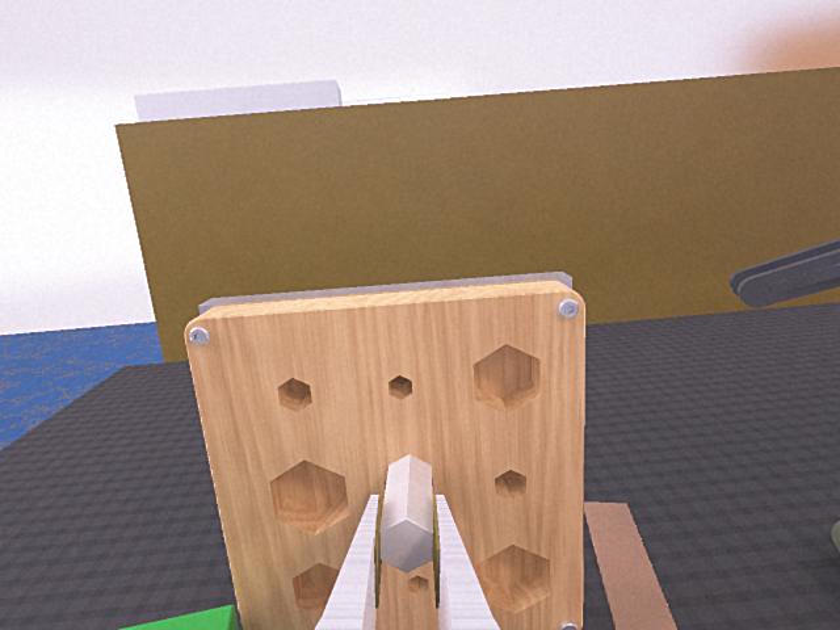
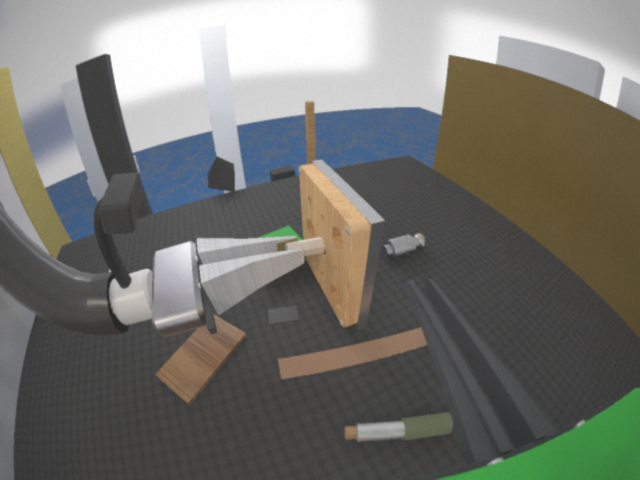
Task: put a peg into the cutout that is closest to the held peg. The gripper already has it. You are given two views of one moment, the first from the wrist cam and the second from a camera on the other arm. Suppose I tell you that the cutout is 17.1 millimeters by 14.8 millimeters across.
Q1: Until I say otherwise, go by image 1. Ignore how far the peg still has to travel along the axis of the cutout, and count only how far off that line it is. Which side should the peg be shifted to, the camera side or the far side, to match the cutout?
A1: The far side, 6 mm.
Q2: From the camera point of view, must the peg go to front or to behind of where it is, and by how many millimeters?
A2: To behind, 6 mm
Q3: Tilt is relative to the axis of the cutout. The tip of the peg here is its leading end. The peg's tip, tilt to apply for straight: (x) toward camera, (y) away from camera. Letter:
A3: x
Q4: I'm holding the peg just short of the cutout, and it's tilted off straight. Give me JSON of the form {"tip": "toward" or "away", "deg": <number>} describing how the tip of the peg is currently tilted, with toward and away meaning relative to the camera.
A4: {"tip": "away", "deg": 4}
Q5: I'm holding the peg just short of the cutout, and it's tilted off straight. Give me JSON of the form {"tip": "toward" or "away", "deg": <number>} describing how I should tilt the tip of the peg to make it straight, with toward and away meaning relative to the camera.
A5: {"tip": "toward", "deg": 4}
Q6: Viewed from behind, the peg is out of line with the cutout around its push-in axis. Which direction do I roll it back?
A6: Counterclockwise
